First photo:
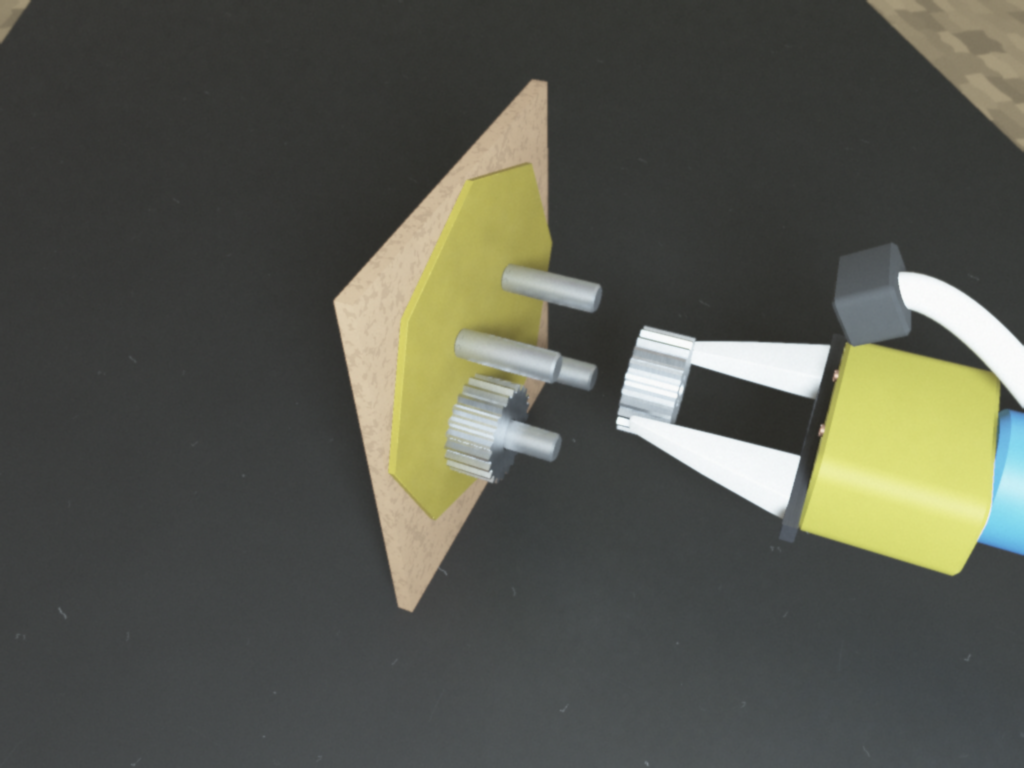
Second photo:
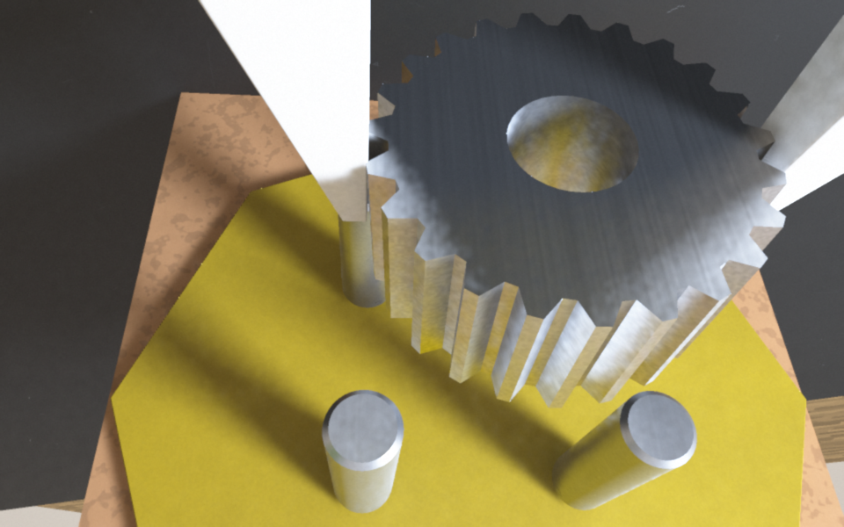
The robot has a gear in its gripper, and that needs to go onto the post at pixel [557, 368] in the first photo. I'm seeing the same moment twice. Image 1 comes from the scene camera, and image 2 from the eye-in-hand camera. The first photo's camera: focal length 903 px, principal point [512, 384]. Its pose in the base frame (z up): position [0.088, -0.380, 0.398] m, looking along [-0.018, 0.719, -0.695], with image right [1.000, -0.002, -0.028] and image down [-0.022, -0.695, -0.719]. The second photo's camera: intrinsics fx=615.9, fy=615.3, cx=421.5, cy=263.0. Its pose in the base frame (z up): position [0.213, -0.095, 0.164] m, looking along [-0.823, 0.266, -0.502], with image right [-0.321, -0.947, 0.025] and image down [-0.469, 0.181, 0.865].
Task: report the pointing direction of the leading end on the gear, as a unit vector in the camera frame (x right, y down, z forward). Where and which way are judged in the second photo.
[-0.03, 0.54, 0.84]
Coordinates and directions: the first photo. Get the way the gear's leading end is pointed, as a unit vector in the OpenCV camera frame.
[-0.94, -0.25, 0.24]
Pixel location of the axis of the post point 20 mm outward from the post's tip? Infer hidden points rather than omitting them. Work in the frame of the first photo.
[602, 380]
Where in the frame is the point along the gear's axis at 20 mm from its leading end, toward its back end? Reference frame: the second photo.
[568, 155]
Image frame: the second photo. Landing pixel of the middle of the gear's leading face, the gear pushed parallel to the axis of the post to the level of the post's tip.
[502, 323]
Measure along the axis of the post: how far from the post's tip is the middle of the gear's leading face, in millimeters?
26 mm
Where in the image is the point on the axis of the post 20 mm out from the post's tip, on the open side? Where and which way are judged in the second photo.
[719, 388]
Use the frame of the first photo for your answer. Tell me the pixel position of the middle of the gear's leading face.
[632, 377]
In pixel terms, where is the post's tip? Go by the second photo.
[660, 426]
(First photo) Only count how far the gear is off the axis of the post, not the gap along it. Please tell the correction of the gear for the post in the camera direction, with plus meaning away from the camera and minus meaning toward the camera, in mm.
-32 mm
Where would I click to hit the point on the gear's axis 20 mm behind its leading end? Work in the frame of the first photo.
[675, 389]
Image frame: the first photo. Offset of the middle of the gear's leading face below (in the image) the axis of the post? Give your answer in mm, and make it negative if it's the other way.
-5
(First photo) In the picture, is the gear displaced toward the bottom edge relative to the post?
No
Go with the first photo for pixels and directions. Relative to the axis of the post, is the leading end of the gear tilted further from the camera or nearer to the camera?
Nearer
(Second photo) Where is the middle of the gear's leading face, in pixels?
[537, 249]
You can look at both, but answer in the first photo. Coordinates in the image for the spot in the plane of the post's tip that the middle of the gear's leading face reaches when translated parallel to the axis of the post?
[577, 363]
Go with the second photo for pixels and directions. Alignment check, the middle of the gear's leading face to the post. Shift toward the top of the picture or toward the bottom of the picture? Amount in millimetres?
Down, 18 mm
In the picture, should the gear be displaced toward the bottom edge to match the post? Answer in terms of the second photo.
Yes
